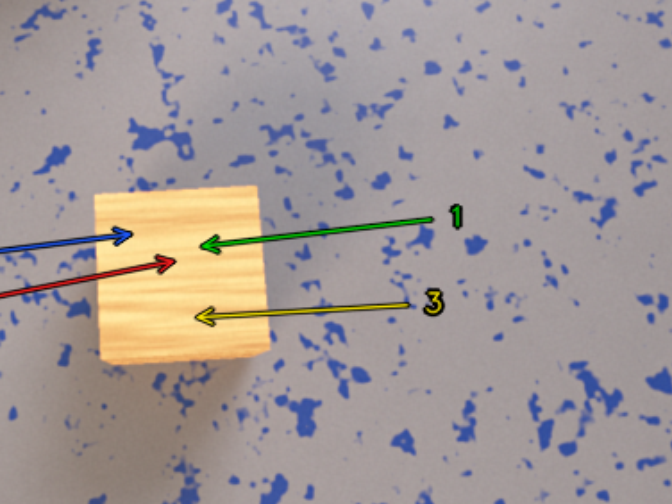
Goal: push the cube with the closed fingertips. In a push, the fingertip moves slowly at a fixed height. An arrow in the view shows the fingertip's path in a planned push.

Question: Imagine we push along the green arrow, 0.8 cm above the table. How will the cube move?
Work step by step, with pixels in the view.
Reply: The push goes from (431, 219) to (203, 246).
In the view, it goes mostly left.
The center of mass is at (179, 282). Projected to the push's height, it's at (179, 287).
The push's line passes above the center of mass.
Pushing left, above the center of mass, turns it counterclockwise.
Answer: It slides, and turns counterclockwise by about 25° (seen from above).
